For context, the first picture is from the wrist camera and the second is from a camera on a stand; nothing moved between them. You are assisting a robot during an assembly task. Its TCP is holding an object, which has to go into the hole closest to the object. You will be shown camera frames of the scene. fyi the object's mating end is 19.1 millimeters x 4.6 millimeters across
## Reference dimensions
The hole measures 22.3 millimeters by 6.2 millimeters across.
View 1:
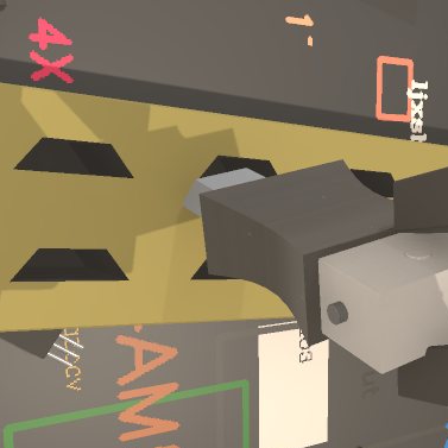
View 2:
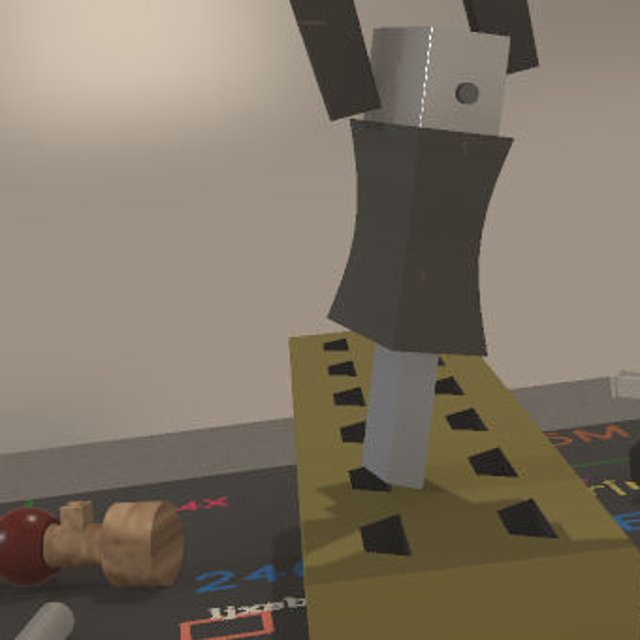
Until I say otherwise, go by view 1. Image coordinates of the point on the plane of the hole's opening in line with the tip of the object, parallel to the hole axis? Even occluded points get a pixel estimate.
(217, 183)

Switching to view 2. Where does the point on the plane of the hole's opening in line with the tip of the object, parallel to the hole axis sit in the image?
(388, 484)

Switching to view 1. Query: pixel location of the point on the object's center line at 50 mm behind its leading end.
(364, 262)

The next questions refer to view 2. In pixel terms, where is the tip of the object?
(387, 474)

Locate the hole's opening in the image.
(368, 477)

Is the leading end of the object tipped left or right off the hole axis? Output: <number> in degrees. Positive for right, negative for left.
-12

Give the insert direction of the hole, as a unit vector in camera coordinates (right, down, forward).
[0.10, 0.99, 0.09]

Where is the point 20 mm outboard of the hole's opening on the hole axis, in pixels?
(356, 357)

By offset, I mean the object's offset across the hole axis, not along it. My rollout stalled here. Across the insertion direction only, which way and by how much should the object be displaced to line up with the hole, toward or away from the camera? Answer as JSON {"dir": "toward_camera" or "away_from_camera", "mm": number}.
{"dir": "away_from_camera", "mm": 6}

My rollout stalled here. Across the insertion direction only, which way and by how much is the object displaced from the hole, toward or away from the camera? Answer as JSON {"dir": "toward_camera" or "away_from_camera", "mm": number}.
{"dir": "toward_camera", "mm": 6}

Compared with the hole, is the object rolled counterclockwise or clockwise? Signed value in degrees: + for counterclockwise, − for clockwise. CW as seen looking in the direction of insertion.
17

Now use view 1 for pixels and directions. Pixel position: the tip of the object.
(221, 183)

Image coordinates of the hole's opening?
(243, 172)

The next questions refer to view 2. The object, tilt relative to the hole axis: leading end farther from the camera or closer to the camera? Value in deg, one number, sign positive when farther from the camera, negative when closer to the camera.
-1

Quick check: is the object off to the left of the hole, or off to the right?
It's off to the right.

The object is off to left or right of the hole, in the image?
Right

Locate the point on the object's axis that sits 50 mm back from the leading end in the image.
(423, 165)

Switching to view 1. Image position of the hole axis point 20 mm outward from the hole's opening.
(296, 176)

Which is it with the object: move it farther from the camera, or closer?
Move it farther from the camera, 6 mm.

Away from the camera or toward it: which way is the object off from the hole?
toward
